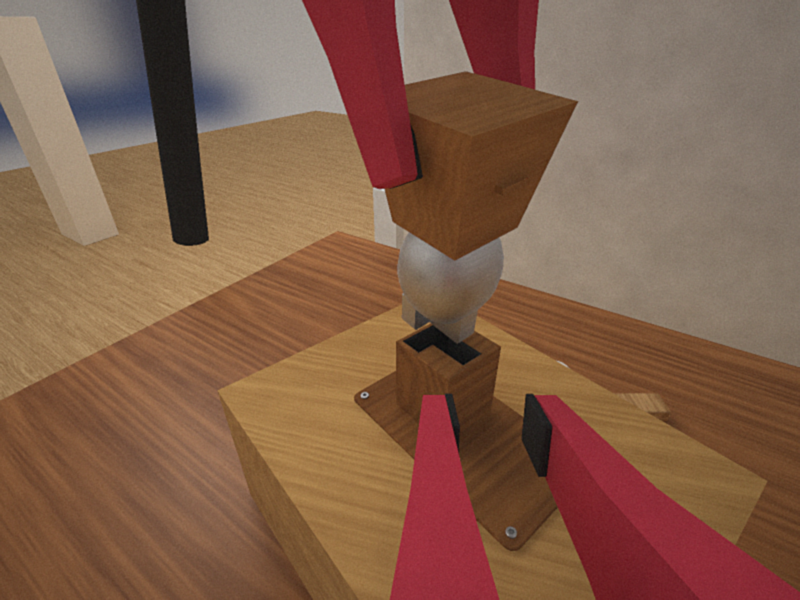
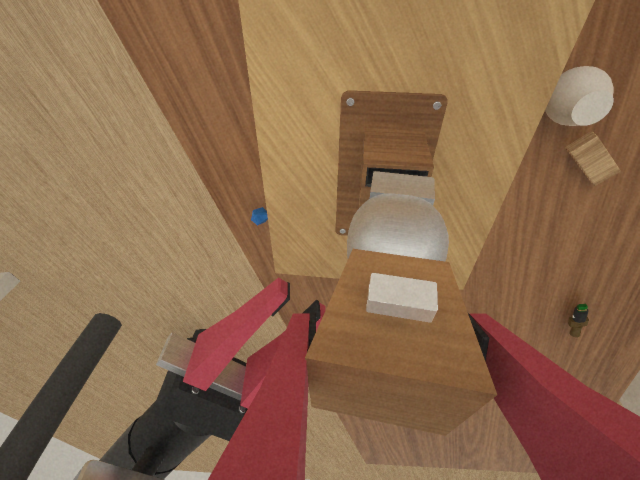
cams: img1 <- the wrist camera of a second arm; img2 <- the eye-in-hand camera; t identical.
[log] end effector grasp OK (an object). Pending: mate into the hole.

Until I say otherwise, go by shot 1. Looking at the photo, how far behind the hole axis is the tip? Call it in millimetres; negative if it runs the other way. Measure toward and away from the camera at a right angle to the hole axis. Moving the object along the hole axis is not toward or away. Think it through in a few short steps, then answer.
Shot 1: tip at (443, 323), hole at (448, 343)
Shot 2: tip at (398, 195), hole at (393, 194)
Let g be the gap along the axis, d the offset away from shot 1's camera, and s the offset to the right in shot 1
s ≈ -2.6 mm
In shot 1 it looks 9.2 mm out along the axis: 0.79 g + 0.62 d + 0.01 s = 9.2
In shot 2 it looks 2.6 mm across the axis (right is positive): 0.87 d + 0.5 s = 2.6
Solving: g = 8.2 mm, d = 4.5 mm
Answer: 4.5
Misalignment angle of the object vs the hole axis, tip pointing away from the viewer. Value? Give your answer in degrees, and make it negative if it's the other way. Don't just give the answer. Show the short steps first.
Tip at (443, 323)
50 mm back along its center line: (454, 229)
If it were straight, that would be at (450, 221)
The difference has a component of 6.9 px toward the viewer
At about 0.99 px/mm, that's 6.9 / 0.99 = 7.0 mm
Its rear end leans asin(7.0 / 50) = 8° that way, so its tip points away from the viewer
Answer: 8
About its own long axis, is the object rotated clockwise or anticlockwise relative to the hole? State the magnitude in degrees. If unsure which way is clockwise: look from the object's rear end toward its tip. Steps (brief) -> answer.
Across its tip, its midline runs from (424, 308) to (464, 338)
Matched to the hole, that would run from (424, 308) to (464, 338)
So it's rolled about 0°
Answer: 0°
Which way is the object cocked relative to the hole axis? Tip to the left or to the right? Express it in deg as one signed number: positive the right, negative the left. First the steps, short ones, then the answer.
Tip at (443, 323)
50 mm back along its center line: (454, 229)
If it were straight, that would be at (450, 221)
The difference has a component of 4.0 px to the right
At about 2.56 px/mm, that's 4.0 / 2.56 = 1.6 mm
Its rear end leans asin(1.6 / 50) = 2° that way, so its tip points to the left
Answer: -2
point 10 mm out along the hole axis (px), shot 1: (449, 325)
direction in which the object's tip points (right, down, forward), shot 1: [-0.01, 0.76, 0.65]
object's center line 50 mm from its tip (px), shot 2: (393, 276)
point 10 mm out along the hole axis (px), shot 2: (394, 205)
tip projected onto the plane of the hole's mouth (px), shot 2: (397, 186)
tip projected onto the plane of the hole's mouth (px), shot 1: (443, 337)
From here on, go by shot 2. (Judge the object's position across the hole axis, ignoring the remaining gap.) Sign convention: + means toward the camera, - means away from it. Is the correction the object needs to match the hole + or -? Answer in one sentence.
The correction is -.
